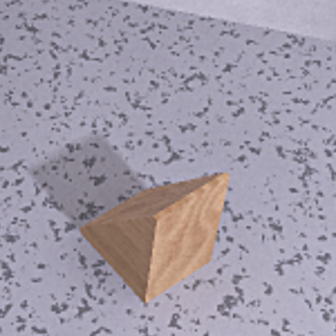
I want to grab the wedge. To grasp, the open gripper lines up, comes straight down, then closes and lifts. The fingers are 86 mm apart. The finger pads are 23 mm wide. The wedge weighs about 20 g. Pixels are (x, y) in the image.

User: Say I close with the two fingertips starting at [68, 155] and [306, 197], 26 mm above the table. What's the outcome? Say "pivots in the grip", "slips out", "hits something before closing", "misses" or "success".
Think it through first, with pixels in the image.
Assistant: Way in: clear.
The fingers overlap it by 16 mm from their tips.
They meet a corner or a slope.
That's too steep for friction to hold.
Answer: slips out
